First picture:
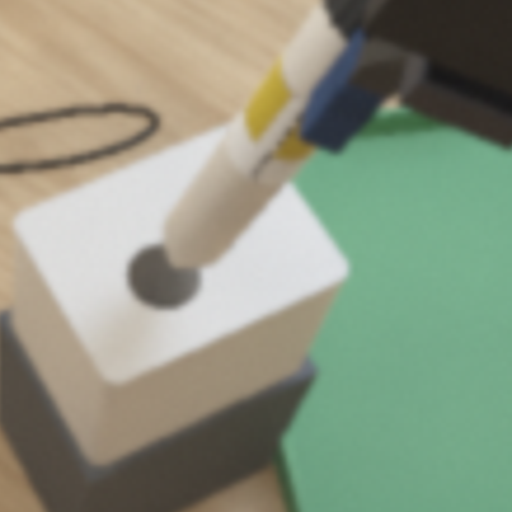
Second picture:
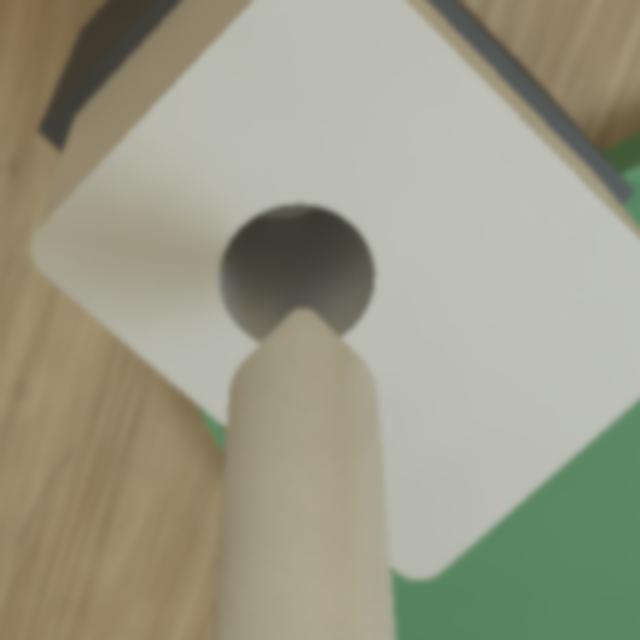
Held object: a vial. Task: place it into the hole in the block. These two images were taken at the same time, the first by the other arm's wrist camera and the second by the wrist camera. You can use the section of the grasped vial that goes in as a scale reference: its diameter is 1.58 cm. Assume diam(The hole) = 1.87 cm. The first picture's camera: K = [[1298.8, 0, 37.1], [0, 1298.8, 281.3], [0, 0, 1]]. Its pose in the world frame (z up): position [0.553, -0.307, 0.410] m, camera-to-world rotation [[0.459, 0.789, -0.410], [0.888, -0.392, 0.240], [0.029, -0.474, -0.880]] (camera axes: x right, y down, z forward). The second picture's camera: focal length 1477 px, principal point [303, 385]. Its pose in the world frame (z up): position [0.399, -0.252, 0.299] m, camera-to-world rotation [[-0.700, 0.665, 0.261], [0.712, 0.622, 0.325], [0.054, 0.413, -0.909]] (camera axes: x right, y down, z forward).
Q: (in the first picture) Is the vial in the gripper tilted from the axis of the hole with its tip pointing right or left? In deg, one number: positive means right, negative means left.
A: -11
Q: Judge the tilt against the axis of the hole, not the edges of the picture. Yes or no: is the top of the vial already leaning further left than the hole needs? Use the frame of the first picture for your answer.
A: no
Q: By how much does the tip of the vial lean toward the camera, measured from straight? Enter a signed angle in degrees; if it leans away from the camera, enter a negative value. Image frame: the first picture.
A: -4°
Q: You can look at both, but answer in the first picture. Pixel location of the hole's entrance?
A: [163, 276]
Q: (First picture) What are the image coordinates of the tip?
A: [176, 259]
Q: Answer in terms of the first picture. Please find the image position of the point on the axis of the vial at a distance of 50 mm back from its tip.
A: [251, 165]
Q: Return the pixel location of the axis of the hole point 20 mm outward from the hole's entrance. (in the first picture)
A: [173, 234]
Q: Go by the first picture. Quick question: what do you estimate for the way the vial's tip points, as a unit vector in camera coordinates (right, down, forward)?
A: [-0.20, 0.36, 0.91]
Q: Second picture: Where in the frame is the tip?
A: [303, 323]
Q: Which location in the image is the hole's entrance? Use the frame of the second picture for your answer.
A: [297, 278]
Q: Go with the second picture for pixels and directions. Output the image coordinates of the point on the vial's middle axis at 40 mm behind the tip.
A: [303, 564]
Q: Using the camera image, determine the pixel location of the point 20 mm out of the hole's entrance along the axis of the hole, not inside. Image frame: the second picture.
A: [306, 344]
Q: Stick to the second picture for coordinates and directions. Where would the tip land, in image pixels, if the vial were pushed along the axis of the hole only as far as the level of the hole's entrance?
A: [299, 295]
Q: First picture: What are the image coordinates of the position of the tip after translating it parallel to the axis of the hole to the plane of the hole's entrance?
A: [172, 277]
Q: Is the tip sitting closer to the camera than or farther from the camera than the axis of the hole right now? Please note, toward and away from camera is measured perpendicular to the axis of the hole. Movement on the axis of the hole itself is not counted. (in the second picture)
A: farther
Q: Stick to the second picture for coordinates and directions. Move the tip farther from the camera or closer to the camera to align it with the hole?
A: closer
